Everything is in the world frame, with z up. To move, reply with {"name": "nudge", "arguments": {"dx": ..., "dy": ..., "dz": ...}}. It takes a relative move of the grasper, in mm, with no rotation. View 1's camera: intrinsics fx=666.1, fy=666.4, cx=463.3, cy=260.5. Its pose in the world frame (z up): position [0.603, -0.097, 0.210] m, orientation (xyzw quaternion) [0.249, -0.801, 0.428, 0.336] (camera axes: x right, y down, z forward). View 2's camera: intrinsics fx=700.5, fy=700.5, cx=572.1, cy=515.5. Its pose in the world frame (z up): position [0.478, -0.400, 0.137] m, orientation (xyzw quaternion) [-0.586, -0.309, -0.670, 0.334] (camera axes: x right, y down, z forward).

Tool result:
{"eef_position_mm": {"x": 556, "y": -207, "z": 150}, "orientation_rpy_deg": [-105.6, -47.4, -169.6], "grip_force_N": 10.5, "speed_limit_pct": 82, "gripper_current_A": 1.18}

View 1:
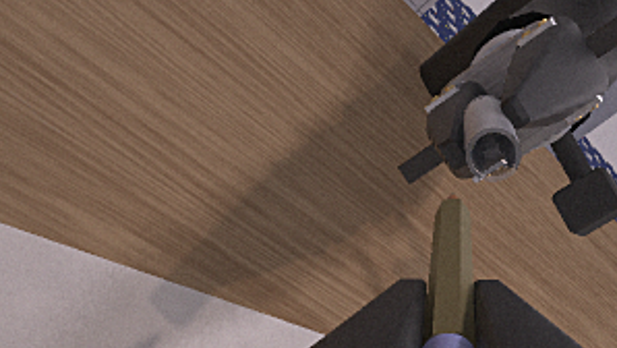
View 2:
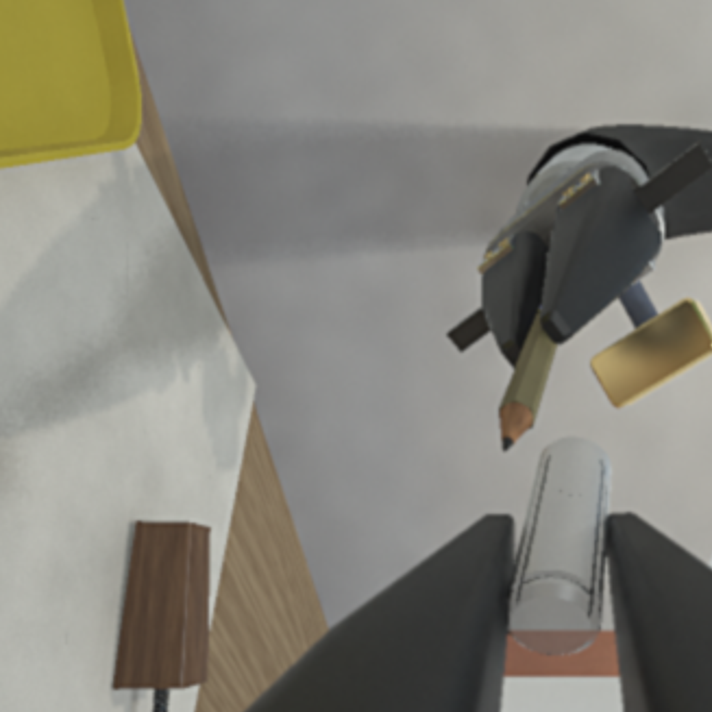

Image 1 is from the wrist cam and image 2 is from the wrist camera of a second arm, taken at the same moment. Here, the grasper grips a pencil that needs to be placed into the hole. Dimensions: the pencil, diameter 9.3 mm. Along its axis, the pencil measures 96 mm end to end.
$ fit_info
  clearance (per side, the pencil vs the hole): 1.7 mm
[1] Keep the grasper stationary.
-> {"name": "nudge", "arguments": {"dx": 0, "dy": 0, "dz": 0}}
